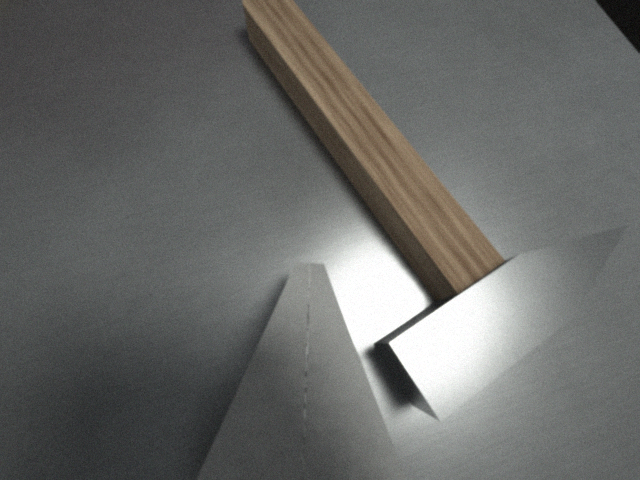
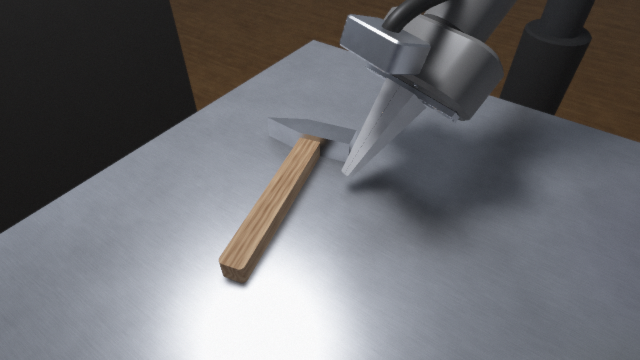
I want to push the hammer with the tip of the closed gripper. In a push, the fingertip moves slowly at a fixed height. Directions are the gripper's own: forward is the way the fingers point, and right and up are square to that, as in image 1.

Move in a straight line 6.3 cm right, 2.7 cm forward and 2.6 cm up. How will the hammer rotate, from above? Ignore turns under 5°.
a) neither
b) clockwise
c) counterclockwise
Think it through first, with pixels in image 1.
The push goes from (309, 269) to (474, 181).
In image 1, it goes mostly right.
The center of mass is at (471, 291). Projected to the push's height, it's at (475, 289).
The push's line passes above the center of mass.
Pushing right, above the center of mass, turns it clockwise.
Answer: b

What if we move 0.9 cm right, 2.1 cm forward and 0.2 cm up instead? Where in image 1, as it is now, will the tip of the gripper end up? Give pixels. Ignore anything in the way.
(333, 237)
